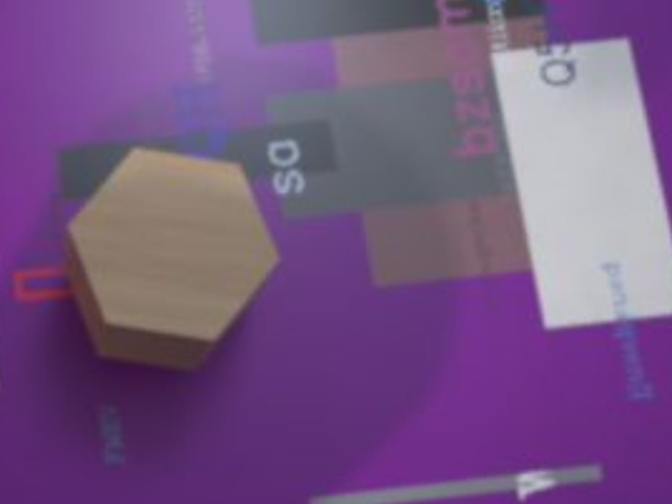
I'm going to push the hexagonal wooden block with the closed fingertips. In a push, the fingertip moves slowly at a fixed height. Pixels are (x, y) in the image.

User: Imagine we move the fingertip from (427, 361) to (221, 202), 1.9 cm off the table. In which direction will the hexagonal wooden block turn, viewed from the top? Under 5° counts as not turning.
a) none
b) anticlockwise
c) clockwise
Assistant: b
